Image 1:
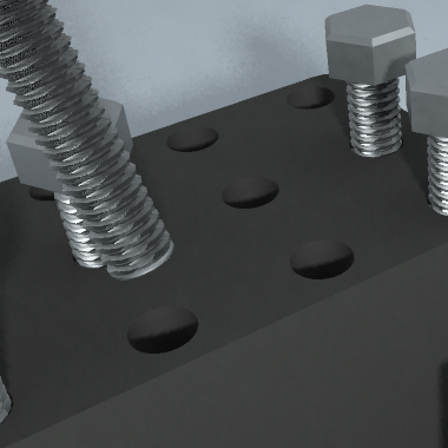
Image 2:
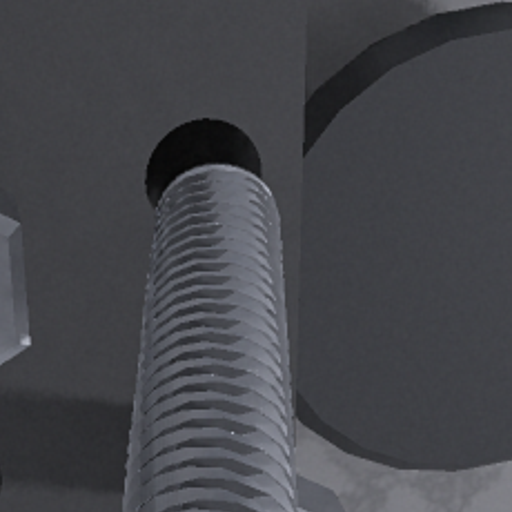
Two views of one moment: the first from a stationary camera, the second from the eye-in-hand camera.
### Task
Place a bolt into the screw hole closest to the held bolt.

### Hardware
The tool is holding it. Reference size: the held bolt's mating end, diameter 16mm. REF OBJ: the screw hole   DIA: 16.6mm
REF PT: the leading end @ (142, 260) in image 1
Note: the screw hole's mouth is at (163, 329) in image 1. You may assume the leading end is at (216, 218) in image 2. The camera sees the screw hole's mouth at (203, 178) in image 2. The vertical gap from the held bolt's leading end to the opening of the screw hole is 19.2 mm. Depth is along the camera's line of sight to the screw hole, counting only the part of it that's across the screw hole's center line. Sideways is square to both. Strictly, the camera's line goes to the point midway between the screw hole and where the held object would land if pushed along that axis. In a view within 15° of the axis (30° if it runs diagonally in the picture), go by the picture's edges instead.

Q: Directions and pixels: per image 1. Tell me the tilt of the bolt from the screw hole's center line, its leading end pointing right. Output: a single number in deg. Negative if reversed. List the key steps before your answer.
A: Leading end at (142, 260)
50 mm back along its center line: (33, 54)
If it were straight, that would be at (86, 52)
The difference has a component of 52.7 px left
At about 5.42 px/mm, that's 52.7 / 5.42 = 9.7 mm
Its rear end leans asin(9.7 / 50) = 11° that way, so its leading end points right
Answer: 11
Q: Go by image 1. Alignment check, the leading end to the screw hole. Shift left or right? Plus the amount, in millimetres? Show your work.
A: Leading end at (142, 260), screw hole at (163, 329)
Gap along the axis ≈ 19.2 mm
Pushed straight in, it lands at (160, 324)
Its miss has a component of 1.6 px left
Scale that way ≈ 4.38 px/mm
Offset = 1.6 / 4.38 = 0.4 mm
Answer: right, 0.4 mm
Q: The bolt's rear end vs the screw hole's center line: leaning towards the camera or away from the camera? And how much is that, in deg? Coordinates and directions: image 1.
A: away, 10°
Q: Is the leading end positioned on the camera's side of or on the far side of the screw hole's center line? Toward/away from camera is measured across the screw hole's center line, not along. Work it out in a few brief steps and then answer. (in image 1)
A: Image 1: leading end at (142, 260), screw hole at (163, 329)
Image 2: leading end at (216, 218), screw hole at (203, 178)
Let g be the gap along the axis, d the offset away from image 1's camera, and s the offset to the right in image 1
s ≈ -0.4 mm
In image 1 it looks 16.0 mm out along the axis: 0.77 g + 0.64 d = 16.0
In image 2 it looks 5.0 mm out along the axis: 0.32 g - 0.7 d - 0.64 s = 5.0
Solving: g = 19.1 mm, d = 2.0 mm
Answer: far side
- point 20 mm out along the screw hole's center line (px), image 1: (144, 262)
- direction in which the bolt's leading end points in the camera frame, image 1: [0.29, 0.81, 0.50]
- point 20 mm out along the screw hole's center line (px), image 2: (233, 220)
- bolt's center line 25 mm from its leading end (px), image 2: (214, 318)
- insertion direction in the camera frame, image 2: [-0.13, -0.46, 0.88]
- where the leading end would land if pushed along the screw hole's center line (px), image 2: (189, 178)
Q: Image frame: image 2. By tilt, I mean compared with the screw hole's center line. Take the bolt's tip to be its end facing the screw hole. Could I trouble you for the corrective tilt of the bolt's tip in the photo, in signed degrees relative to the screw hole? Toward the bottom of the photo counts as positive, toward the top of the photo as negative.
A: +9°
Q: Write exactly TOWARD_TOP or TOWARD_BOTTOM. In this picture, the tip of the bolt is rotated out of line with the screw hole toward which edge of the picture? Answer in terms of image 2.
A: TOWARD_TOP
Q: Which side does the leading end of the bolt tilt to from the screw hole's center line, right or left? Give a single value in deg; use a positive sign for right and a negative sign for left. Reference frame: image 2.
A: 11
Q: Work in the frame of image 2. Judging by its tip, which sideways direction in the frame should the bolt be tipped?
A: Left
